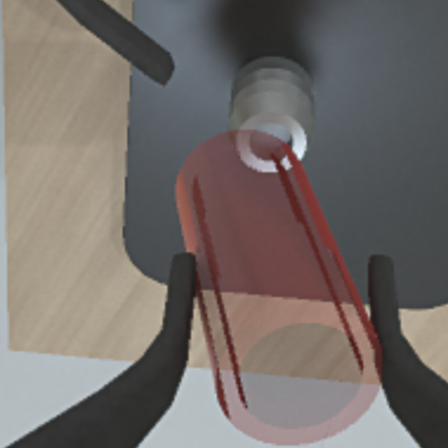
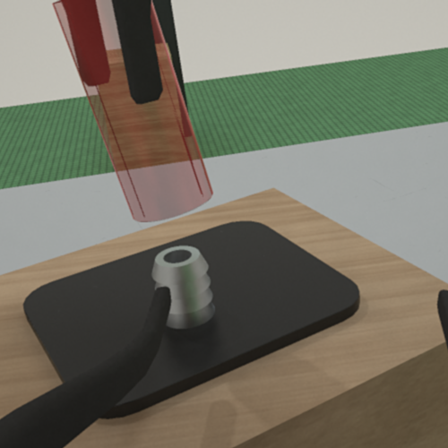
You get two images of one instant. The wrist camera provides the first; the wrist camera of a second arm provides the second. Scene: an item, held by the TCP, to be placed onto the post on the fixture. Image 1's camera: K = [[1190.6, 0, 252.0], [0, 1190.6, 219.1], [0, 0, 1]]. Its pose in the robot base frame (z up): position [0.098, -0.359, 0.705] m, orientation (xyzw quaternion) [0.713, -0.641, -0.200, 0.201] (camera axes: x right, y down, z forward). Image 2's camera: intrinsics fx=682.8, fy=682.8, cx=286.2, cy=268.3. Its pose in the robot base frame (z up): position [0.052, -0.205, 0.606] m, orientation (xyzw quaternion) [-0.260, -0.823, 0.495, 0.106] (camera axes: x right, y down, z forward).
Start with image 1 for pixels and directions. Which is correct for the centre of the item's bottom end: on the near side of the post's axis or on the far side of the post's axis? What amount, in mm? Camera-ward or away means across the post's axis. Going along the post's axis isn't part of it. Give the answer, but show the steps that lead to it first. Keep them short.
Image 1: leading end at [240, 189], post at [271, 142]
Image 2: leading end at [173, 205], post at [177, 256]
Let g be the gap along the axis, d the offset away from image 1's camera, and s the offset to the right in image 1
s ≈ -4.9 mm
In image 1 it looks 7.8 mm out along the axis: 0.49 g + 0.87 d + 0.02 s = 7.8
In image 2 it looks 13.3 mm out along the axis: 0.89 g + 0.18 d + 0.42 s = 13.3
Solving: g = 17.4 mm, d = -0.7 mm
Answer: Near side, 0.7 mm

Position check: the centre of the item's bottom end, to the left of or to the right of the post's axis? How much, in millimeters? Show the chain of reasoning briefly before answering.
Leading end at [240, 189], post at [271, 142]
Gap along the axis ≈ 17.4 mm
Pushed straight on, it lands at [244, 138]
Its miss has a component of 27.2 px left
Scale that way ≈ 5.59 px/mm
Offset = 27.2 / 5.59 = 4.9 mm
Answer: Left, 4.9 mm

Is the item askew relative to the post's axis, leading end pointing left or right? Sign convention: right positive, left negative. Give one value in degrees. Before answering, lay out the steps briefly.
Leading end at [240, 189]
50 mm back along its center line: [295, 360]
If it were straight, that would be at [227, 387]
The difference has a component of 66.5 px right
At about 7.66 px/mm, that's 66.5 / 7.66 = 8.7 mm
Its rear end leans asin(8.7 / 50) = 10° that way, so its leading end points left
Answer: -10

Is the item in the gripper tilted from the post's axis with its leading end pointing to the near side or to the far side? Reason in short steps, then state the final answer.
Leading end at [240, 189]
50 mm back along its center line: [295, 360]
If it were straight, that would be at [227, 387]
The difference has a component of 26.3 px to the near side
At about 5.9 px/mm, that's 26.3 / 5.9 = 4.5 mm
Its rear end leans asin(4.5 / 50) = 5° that way, so its leading end points to the far side
Answer: Far side
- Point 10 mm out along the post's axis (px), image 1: [270, 171]
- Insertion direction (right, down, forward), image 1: [0.03, -0.54, 0.84]
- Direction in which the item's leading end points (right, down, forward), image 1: [-0.15, -0.47, 0.87]
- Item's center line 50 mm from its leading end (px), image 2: [104, 7]
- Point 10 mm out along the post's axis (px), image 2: [171, 224]
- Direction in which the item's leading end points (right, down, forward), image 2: [0.25, 0.88, 0.39]
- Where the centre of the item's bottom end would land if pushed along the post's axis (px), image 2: [183, 263]

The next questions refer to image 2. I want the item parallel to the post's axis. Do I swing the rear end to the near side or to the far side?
Near side

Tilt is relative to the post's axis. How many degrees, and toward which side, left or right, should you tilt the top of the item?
9 degrees, right

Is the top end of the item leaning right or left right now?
Left

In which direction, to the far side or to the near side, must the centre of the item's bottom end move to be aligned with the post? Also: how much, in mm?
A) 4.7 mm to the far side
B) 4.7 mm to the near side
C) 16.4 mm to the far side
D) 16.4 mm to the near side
A

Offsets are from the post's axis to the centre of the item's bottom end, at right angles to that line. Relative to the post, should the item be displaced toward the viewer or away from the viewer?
Away from the viewer
